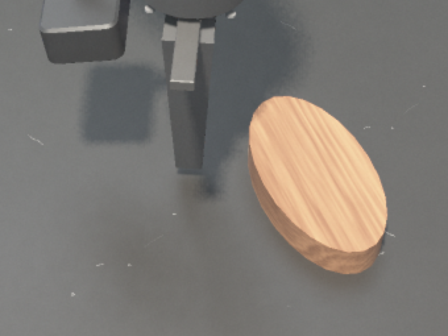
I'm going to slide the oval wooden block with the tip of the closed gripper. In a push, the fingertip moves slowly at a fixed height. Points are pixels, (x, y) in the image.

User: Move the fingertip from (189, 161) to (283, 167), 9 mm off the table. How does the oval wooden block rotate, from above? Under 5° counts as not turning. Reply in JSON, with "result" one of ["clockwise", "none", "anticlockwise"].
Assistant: {"result": "clockwise"}
